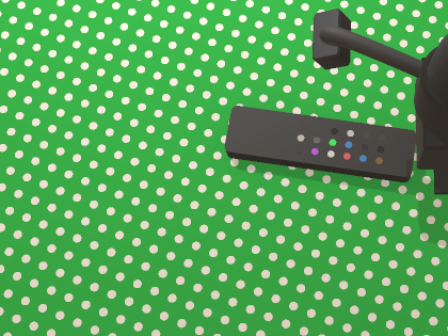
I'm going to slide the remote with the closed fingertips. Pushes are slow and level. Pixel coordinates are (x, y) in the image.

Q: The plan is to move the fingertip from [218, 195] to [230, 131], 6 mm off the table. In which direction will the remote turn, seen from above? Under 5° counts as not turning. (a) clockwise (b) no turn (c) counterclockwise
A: a

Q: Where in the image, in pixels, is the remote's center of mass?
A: [320, 144]

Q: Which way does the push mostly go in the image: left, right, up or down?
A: up
